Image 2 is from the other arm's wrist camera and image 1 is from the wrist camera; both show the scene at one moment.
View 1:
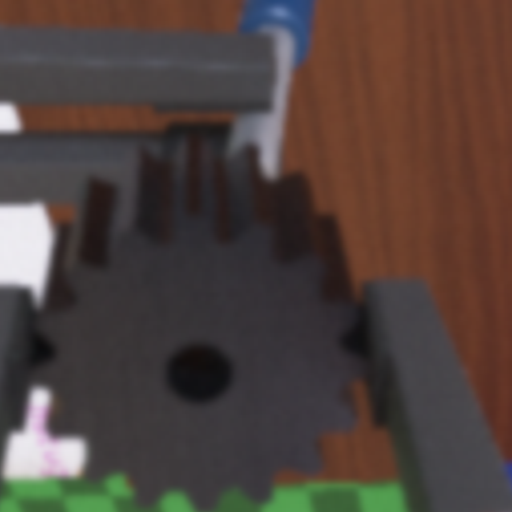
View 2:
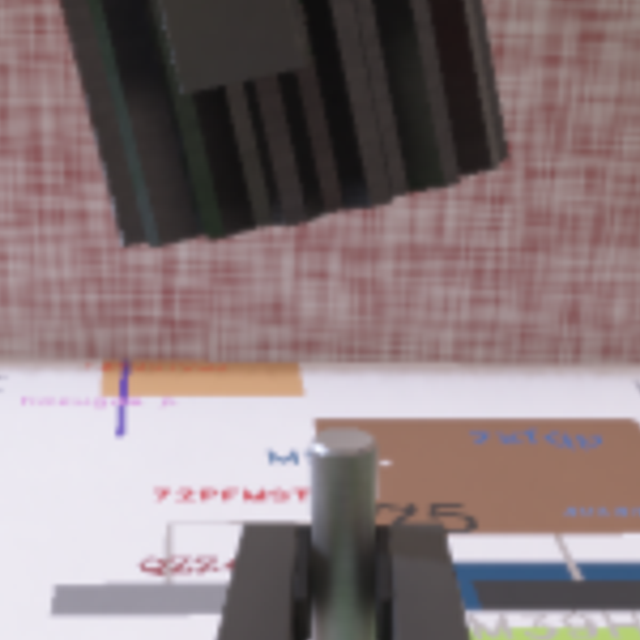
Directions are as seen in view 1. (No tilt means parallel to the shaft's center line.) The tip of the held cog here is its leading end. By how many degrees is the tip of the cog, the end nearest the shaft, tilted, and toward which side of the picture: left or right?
5° to the left

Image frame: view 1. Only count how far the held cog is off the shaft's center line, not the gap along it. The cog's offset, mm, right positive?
-4.1 mm

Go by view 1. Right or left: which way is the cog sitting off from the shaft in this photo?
left

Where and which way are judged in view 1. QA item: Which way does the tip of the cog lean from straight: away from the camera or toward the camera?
The tip leans 13° away from the camera.

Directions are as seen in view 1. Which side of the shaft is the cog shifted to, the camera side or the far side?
The camera side, 2.0 mm.

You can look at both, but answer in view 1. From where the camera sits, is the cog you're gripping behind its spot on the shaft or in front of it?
In front
